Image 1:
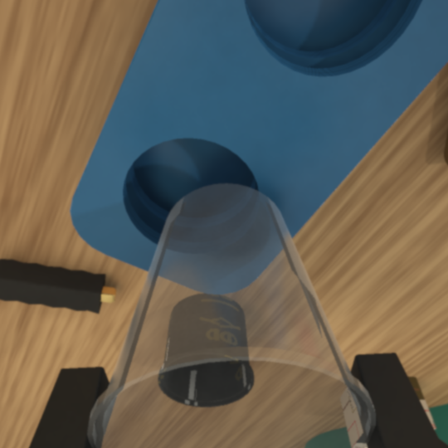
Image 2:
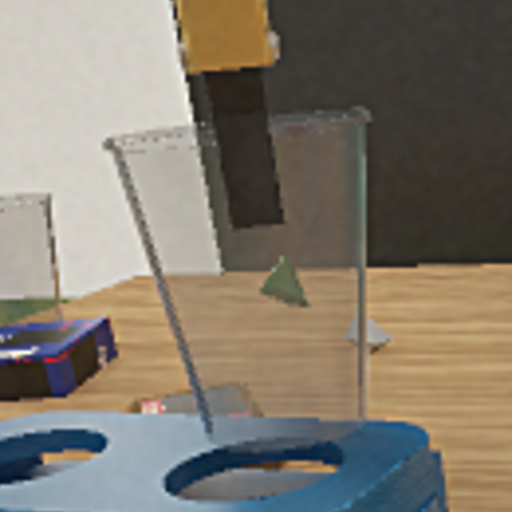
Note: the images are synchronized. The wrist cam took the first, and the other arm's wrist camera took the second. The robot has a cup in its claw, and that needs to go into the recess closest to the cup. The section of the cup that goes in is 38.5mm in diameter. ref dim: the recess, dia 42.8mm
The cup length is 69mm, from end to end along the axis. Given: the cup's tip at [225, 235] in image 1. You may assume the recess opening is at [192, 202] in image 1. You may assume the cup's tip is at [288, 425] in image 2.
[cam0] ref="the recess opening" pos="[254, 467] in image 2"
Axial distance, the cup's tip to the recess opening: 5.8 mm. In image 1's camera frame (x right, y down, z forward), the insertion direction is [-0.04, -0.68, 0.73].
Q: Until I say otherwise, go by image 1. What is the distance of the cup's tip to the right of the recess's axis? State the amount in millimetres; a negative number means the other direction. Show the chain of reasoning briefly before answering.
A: Tip at [225, 235], recess at [192, 202]
Gap along the axis ≈ 5.8 mm
Pushed straight in, it lands at [225, 224]
Its miss has a component of 33.6 px to the right
Scale that way ≈ 3.11 px/mm
Offset = 33.6 / 3.11 = 10.8 mm
So: 10.8
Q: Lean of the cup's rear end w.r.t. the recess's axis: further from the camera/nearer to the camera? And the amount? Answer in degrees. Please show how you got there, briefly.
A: Tip at [225, 235]
50 mm back along its center line: [230, 366]
If it were straight, that would be at [228, 365]
The difference has a component of 0.5 px further from the camera
At about 2.51 px/mm, that's 0.5 / 2.51 = 0.2 mm
Its rear end leans asin(0.2 / 50) = 0° that way
So: 0°
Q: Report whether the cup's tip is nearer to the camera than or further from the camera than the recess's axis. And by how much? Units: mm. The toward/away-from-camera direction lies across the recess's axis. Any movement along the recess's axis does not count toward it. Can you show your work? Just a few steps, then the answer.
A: Image 1: tip at [225, 235], recess at [192, 202]
Image 2: tip at [288, 425], recess at [254, 467]
Let g be the gap along the axis, d the offset away from image 1's camera, and s the offset to the right in image 1
s ≈ 10.8 mm
In image 1 it looks 9.6 mm out along the axis: 0.55 g + 0.83 d - 0.06 s = 9.6
In image 2 it looks 8.6 mm out along the axis: 0.95 g - 0.04 d + 0.31 s = 8.6
Solving: g = 5.9 mm, d = 8.4 mm
So: Further, 8.4 mm
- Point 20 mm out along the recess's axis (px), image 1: [189, 241]
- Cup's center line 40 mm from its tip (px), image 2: [260, 257]
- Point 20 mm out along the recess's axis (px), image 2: [239, 385]
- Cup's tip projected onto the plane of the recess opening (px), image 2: [292, 448]
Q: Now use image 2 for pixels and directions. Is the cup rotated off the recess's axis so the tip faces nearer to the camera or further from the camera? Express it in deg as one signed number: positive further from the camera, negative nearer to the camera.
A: -1
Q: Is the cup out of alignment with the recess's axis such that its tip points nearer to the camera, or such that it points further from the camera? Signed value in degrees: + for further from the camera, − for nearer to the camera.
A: -1
